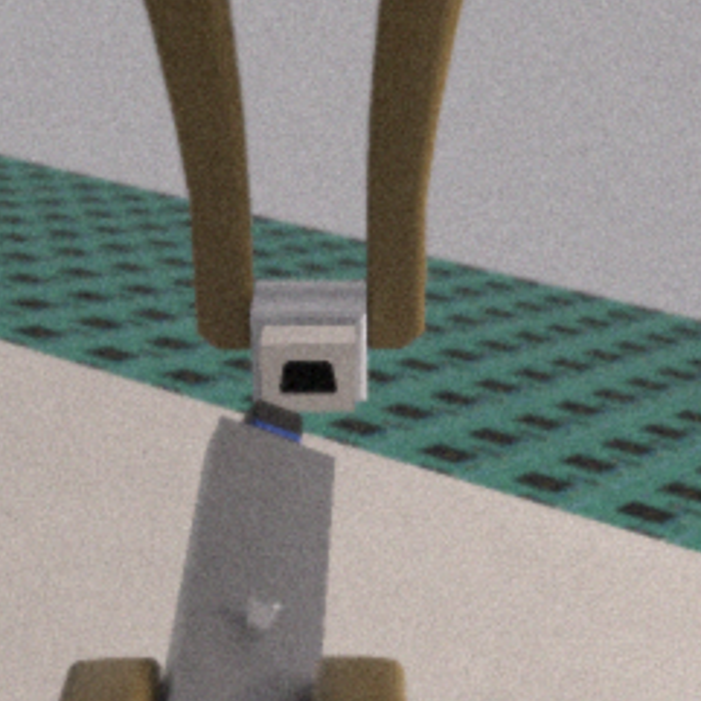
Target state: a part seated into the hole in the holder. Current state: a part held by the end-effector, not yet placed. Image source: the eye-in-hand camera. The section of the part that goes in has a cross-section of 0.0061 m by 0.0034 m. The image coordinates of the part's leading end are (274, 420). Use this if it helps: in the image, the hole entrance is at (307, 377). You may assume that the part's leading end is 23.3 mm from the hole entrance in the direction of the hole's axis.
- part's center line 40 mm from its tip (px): (242, 672)
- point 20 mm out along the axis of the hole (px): (303, 435)
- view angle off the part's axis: 30.2°
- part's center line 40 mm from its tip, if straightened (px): (254, 584)
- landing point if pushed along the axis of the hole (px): (282, 354)
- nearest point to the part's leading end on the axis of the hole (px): (302, 446)
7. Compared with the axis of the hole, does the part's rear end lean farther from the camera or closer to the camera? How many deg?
farther, 11.8°
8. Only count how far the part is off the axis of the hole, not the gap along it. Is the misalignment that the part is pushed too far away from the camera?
No
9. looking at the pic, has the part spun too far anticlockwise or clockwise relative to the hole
clockwise
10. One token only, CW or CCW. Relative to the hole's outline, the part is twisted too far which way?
CW
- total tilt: 11.8°
